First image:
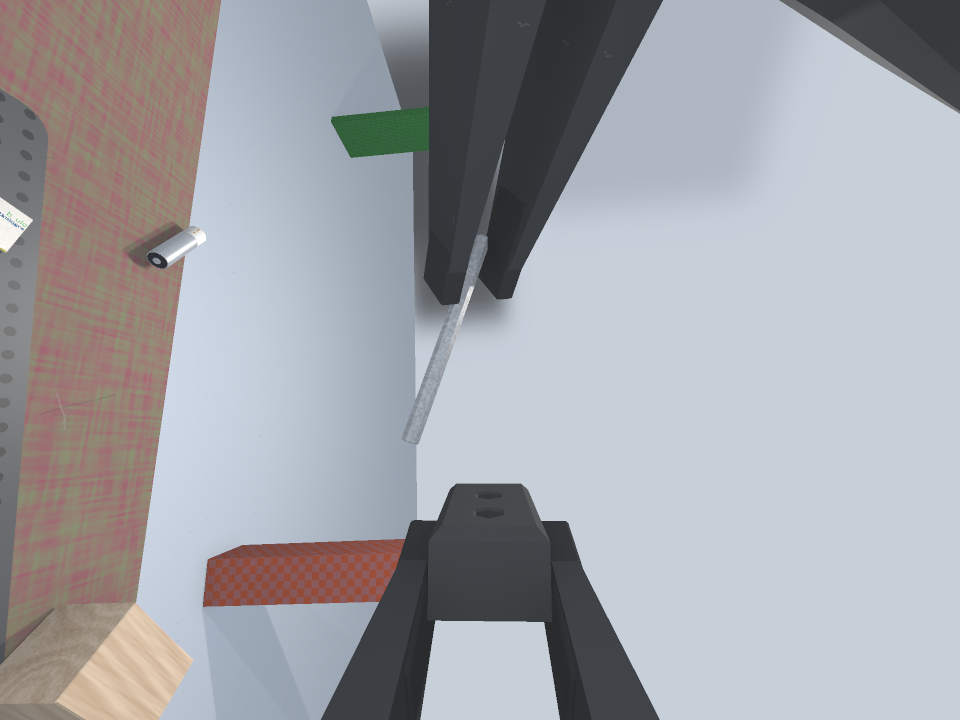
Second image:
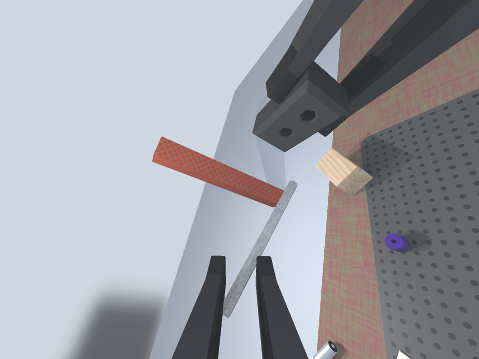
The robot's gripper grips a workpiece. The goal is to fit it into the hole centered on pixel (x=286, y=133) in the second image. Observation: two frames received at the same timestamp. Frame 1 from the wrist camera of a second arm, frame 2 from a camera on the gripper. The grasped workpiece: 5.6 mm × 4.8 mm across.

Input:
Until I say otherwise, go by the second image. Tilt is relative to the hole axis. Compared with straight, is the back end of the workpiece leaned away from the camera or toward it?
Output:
Toward the camera

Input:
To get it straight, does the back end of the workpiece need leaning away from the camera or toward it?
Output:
Away from the camera

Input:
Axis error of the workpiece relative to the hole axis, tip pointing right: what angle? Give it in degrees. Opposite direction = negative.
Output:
18

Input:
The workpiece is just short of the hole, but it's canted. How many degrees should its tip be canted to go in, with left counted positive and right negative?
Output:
+18°

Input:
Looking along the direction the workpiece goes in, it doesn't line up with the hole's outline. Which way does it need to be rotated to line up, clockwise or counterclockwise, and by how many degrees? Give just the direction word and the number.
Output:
counterclockwise 21

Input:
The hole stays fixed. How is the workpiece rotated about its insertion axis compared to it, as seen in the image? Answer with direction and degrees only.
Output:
clockwise 21 degrees

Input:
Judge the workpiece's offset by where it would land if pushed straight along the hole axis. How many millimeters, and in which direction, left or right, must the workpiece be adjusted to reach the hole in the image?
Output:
6.7 mm, left

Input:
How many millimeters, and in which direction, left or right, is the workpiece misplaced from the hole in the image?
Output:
6.7 mm, right

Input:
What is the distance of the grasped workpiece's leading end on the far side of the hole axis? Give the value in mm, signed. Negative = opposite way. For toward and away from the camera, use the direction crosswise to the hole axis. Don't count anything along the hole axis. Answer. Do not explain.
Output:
30.1

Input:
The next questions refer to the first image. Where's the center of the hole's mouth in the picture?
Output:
[488, 494]

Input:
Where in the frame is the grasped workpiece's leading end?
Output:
[409, 442]

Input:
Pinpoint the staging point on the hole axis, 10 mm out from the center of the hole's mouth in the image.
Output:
[488, 454]

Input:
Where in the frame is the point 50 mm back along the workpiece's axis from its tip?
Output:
[461, 297]

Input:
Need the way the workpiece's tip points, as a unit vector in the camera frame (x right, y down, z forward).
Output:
[-0.31, 0.93, -0.19]

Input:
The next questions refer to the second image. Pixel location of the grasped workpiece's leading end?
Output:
[293, 183]

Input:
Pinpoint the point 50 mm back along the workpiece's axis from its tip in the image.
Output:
[251, 262]

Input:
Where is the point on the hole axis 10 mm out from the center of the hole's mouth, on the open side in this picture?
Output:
[283, 149]

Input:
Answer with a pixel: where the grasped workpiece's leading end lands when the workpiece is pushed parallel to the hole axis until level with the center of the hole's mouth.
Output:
[295, 168]

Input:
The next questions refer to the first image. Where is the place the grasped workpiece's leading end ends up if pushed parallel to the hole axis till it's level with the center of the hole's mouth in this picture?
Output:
[409, 477]

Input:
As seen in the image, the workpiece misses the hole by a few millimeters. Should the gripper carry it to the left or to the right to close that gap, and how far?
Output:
To the right, 21.9 mm
